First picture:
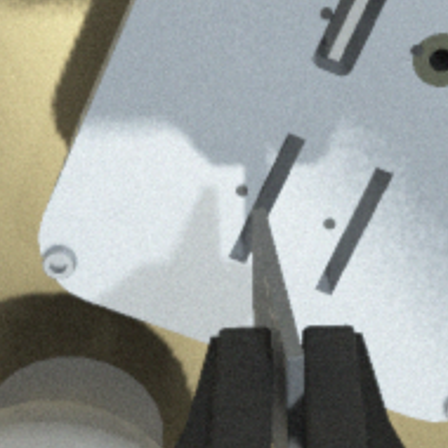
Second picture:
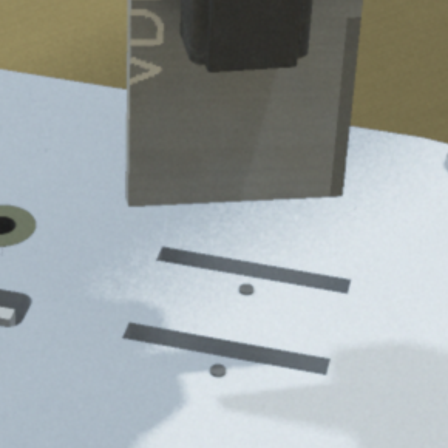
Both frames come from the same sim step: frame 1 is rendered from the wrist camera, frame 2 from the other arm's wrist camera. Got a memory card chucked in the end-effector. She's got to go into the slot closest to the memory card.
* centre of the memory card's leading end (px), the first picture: (259, 278)
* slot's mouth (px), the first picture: (266, 199)
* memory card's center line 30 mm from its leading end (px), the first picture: (293, 428)
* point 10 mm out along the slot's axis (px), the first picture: (265, 232)
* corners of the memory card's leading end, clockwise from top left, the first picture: (250, 208), (265, 206), (267, 345), (253, 347)
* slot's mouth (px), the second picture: (226, 348)
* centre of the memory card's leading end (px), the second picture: (235, 198)
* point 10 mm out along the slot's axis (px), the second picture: (229, 283)
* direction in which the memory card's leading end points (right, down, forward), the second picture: [-0.06, 0.84, 0.54]
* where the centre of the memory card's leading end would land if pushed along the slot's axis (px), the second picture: (226, 353)
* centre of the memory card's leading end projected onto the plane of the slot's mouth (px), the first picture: (261, 199)

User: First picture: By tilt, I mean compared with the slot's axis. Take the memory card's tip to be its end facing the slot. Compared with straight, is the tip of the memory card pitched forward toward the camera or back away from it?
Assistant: The tip is pitched forward toward the camera.

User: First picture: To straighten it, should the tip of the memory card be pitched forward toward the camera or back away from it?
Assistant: The tip should be pitched back away from the camera.

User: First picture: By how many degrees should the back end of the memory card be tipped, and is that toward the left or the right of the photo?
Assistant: 9°, toward the left.

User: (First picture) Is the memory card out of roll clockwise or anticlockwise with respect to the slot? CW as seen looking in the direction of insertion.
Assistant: anticlockwise

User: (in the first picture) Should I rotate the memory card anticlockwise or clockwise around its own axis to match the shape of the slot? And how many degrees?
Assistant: clockwise, 24°

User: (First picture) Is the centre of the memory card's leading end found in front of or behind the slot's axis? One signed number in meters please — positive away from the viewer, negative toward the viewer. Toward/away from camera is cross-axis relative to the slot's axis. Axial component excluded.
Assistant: -0.0001

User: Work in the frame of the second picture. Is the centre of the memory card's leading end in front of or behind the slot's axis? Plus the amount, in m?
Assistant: in front, 0.0009 m

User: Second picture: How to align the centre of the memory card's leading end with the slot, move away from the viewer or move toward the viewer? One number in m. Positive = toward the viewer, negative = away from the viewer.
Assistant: -0.0009
